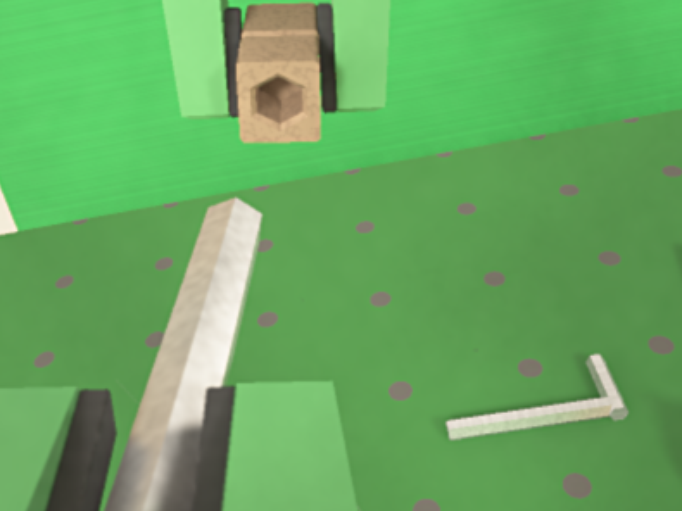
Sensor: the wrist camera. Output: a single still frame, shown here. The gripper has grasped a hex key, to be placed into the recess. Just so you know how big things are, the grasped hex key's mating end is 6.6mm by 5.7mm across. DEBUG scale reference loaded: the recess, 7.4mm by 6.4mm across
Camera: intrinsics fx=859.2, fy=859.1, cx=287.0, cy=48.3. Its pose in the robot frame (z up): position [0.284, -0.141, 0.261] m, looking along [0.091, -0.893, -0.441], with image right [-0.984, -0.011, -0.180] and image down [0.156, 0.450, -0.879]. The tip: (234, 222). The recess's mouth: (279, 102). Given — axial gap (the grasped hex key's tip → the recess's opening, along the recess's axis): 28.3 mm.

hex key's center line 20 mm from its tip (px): (197, 351)
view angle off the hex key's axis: 34.3°
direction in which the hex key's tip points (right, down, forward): [0.10, -0.37, 0.92]
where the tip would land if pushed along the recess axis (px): (250, 100)
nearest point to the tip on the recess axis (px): (271, 224)
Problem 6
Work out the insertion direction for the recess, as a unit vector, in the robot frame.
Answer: [0.00, -1.00, -0.05]
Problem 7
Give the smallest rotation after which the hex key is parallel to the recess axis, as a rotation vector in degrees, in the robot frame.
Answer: [-3, 0, 4]
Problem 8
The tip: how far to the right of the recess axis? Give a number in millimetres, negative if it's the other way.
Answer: -4.0
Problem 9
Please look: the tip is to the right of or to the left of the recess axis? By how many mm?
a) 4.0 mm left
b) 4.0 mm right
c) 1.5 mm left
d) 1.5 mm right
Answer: a
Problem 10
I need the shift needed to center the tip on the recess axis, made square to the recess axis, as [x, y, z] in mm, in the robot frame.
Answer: [-3.9, 0.0, -1.0]
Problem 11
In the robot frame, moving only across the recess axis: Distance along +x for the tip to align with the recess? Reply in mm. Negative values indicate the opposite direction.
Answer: -3.9
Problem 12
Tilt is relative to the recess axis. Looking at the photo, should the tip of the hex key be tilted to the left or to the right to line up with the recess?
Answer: To the left.
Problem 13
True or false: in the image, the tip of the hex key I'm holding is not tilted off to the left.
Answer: True
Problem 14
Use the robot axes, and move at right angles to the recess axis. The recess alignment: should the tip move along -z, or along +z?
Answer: -z
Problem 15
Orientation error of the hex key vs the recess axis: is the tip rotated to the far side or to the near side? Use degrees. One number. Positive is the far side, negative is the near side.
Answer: 1.7
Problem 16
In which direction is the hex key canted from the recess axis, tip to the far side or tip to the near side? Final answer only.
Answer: far side
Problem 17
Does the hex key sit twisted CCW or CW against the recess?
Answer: It sits twisted 6.2° CW.
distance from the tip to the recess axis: 4.0 mm
